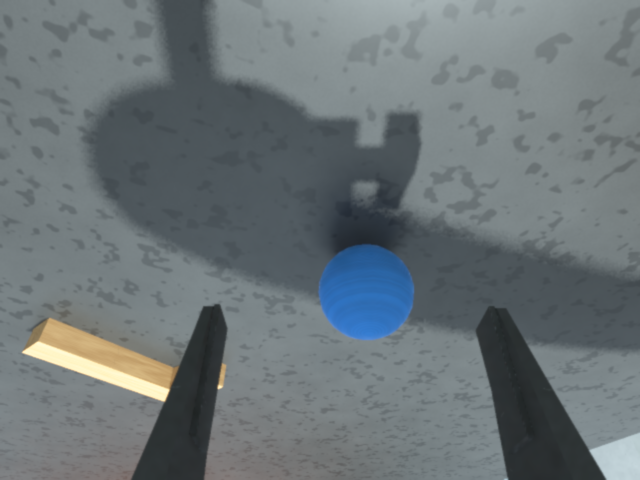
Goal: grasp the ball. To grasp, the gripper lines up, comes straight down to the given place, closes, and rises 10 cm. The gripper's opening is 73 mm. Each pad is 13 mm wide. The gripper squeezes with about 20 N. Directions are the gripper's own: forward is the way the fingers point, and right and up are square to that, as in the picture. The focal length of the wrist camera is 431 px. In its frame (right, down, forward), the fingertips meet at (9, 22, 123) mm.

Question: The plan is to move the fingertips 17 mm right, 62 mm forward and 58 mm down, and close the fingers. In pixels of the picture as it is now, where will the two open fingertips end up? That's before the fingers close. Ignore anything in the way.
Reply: (298, 268) and (450, 269)

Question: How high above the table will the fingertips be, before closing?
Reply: 13 mm

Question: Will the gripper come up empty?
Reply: No

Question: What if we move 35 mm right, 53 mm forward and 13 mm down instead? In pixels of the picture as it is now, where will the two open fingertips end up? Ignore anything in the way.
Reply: (341, 215) and (528, 217)
